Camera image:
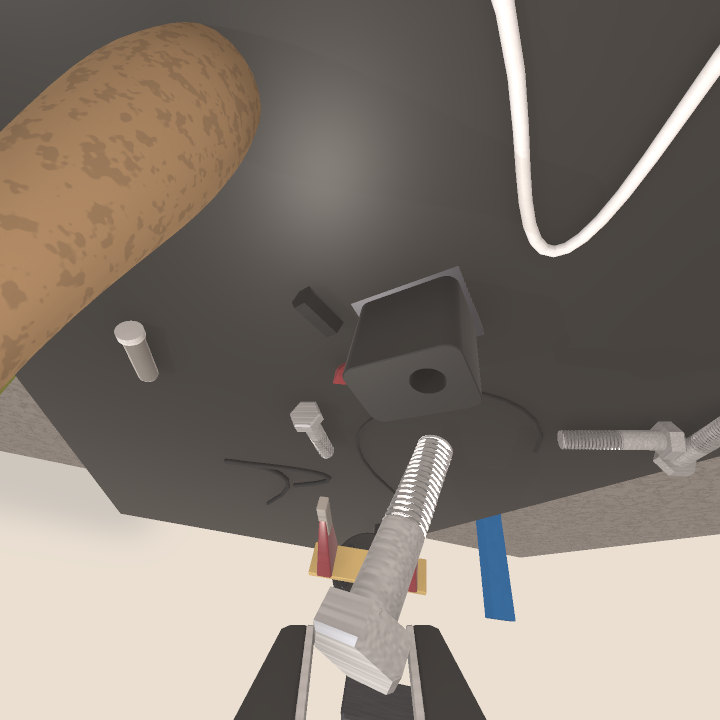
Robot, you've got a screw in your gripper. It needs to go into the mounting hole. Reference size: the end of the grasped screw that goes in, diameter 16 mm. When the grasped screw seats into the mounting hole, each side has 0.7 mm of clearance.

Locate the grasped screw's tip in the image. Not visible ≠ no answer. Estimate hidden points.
(435, 447)
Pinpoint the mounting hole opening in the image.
(427, 381)
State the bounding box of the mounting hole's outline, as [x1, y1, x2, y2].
[408, 368, 446, 393]
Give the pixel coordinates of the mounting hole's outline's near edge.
(427, 368)
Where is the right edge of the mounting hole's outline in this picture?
(446, 382)
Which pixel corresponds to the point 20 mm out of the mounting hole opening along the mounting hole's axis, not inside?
(426, 416)
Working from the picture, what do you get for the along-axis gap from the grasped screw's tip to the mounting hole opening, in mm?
25.1 mm
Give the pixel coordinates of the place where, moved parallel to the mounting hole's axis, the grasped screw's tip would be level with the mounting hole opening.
(436, 403)
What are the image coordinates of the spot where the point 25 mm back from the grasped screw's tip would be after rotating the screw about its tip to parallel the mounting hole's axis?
(434, 503)
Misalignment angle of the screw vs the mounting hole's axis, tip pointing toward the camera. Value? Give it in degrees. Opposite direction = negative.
-13
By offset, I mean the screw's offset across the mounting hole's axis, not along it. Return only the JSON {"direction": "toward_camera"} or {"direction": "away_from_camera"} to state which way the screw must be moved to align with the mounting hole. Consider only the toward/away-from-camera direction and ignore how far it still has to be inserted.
{"direction": "toward_camera"}
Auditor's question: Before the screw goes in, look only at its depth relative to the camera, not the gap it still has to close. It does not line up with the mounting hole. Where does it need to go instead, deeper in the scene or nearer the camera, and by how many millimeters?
Nearer the camera, 15.6 mm
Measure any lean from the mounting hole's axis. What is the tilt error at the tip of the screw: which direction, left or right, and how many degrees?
Right, 15°
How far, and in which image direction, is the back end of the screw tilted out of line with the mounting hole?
15° to the left
